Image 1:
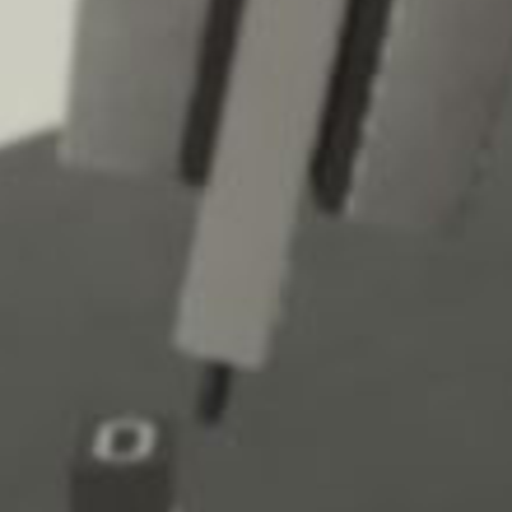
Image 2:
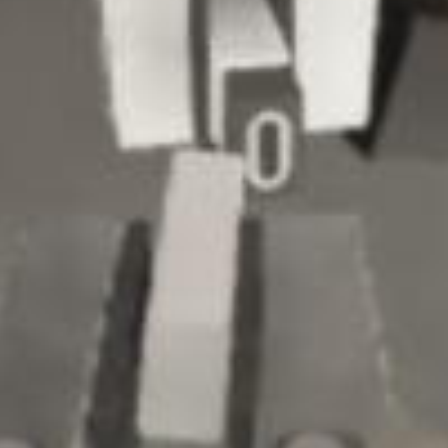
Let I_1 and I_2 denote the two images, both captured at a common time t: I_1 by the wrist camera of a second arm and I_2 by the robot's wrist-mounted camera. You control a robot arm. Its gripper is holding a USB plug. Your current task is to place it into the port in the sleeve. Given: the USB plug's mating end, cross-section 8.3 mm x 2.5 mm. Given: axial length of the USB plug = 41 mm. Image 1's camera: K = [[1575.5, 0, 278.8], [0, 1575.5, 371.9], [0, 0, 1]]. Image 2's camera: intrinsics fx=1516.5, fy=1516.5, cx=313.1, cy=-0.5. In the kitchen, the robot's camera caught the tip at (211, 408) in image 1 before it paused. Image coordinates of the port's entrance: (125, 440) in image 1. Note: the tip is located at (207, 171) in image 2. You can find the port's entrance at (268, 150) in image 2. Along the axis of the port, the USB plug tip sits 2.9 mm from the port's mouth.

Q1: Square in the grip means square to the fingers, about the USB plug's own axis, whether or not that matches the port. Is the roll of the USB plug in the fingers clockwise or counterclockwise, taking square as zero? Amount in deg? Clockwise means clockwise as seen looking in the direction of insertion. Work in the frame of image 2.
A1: clockwise, 7 deg
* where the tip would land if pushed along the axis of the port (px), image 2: (203, 158)
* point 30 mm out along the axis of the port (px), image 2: (324, 305)
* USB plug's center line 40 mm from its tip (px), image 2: (184, 374)
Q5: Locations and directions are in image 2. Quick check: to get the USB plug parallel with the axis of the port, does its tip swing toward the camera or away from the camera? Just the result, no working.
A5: toward
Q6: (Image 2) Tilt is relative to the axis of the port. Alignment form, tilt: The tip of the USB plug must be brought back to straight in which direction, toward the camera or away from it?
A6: The tip must be brought back 8° toward the camera.
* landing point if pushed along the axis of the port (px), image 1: (211, 438)
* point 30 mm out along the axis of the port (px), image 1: (115, 111)
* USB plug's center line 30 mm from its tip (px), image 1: (279, 88)
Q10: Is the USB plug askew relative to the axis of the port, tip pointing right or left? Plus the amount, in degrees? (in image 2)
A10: right, 10 deg
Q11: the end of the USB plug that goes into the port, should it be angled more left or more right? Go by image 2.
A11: left
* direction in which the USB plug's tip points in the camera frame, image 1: [-0.21, 0.91, 0.35]
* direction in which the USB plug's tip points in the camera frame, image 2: [-0.01, -0.37, 0.93]
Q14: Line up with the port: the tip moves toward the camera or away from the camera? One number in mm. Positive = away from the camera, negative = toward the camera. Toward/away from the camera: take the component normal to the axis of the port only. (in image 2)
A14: 1.9
